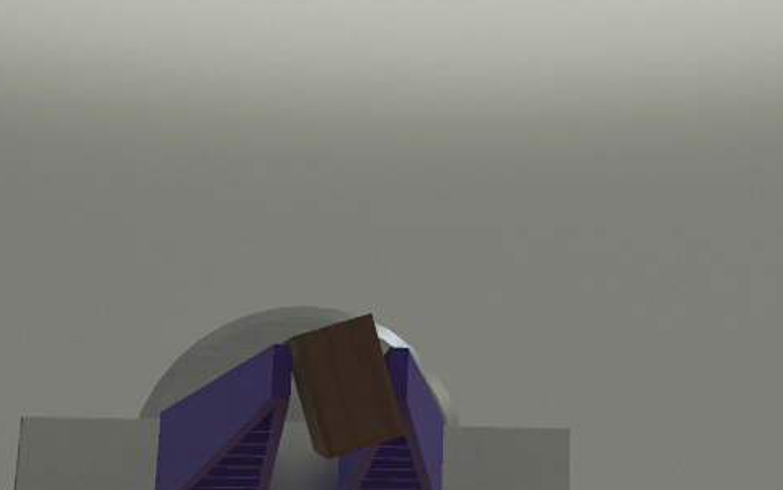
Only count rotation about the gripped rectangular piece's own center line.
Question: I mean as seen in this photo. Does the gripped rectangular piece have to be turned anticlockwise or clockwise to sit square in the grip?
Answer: clockwise
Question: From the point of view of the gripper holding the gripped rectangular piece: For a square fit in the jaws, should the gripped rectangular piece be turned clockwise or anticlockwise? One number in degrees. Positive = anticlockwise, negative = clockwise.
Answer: 19
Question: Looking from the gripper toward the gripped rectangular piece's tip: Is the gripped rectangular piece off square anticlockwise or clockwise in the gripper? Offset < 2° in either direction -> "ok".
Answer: clockwise
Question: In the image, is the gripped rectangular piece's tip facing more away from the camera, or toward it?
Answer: toward
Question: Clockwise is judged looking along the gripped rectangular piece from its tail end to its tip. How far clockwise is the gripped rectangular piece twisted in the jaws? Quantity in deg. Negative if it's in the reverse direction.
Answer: 19
